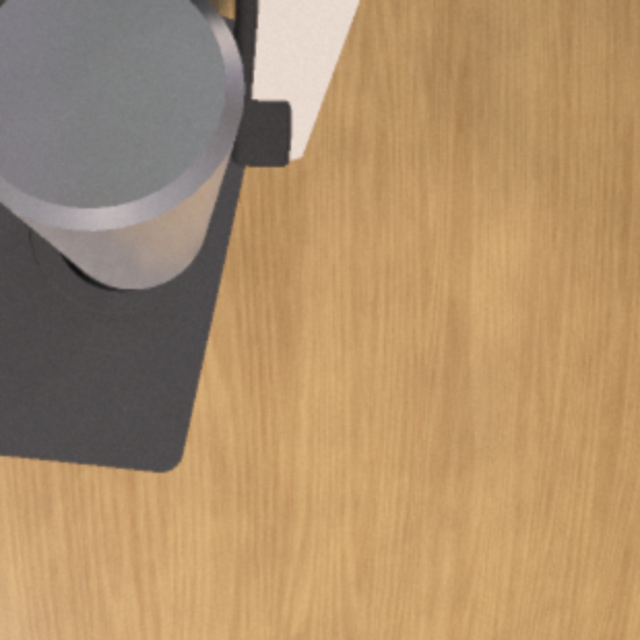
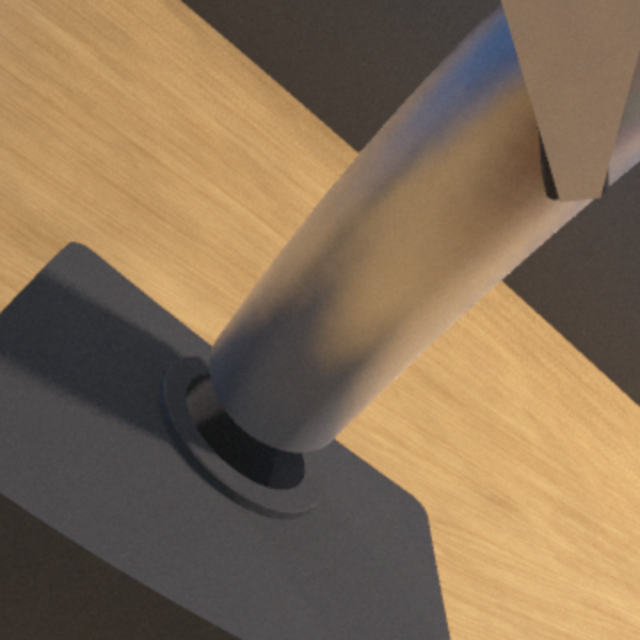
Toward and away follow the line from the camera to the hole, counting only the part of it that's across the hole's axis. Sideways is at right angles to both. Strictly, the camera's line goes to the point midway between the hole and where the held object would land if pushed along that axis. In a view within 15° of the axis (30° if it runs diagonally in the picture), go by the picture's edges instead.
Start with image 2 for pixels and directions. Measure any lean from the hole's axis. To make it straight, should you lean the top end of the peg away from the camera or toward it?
away
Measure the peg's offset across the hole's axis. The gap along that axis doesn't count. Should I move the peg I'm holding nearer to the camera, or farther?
I should move it farther.
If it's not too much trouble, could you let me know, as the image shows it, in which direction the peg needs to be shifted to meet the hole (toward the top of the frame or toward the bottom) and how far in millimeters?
Toward the bottom of the frame, 1.3 mm
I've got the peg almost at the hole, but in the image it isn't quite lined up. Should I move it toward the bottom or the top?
bottom
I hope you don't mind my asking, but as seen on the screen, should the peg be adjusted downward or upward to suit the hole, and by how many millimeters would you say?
Downward, 1.3 mm
